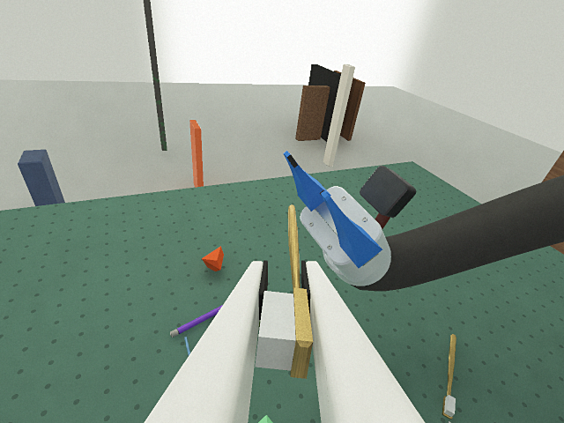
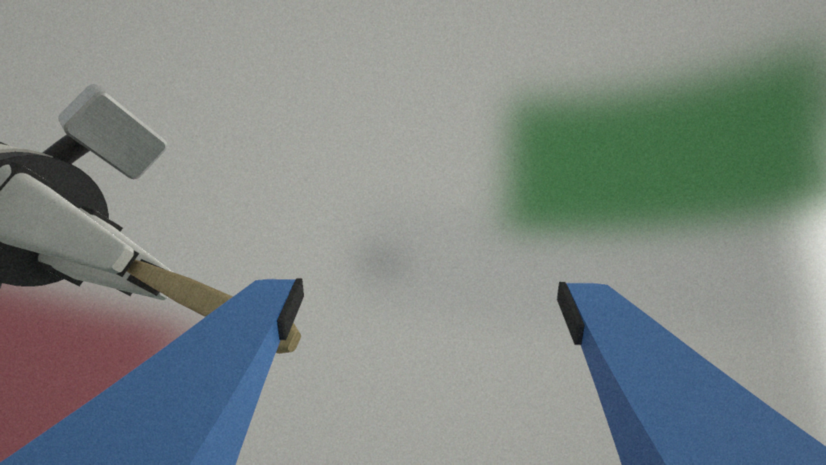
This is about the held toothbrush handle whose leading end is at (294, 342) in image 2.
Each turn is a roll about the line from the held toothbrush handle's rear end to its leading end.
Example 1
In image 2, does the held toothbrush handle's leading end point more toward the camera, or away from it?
toward

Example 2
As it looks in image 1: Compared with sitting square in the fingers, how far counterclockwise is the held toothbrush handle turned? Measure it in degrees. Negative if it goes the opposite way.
-7
